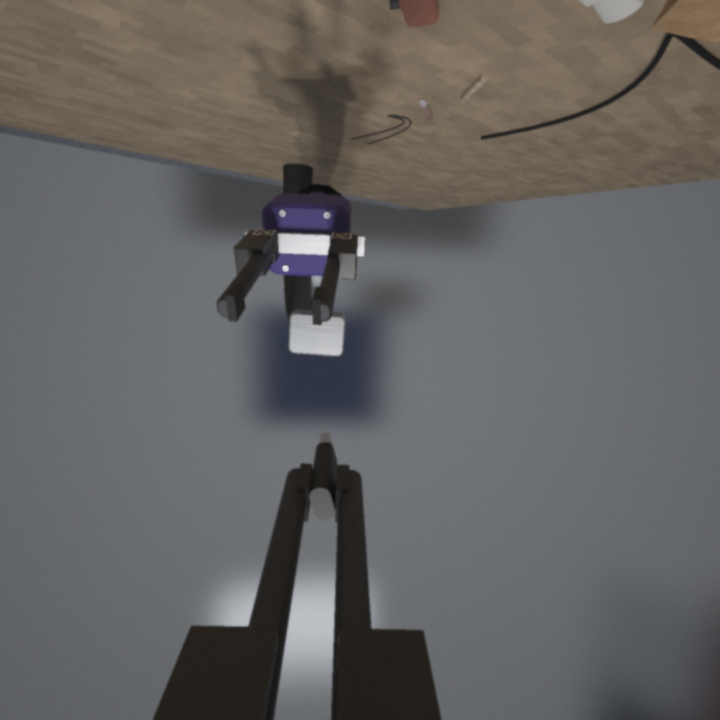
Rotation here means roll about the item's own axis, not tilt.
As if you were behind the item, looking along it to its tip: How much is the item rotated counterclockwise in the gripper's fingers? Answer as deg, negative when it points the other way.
16

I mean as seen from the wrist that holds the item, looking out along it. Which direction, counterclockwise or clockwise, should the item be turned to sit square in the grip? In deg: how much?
16° clockwise
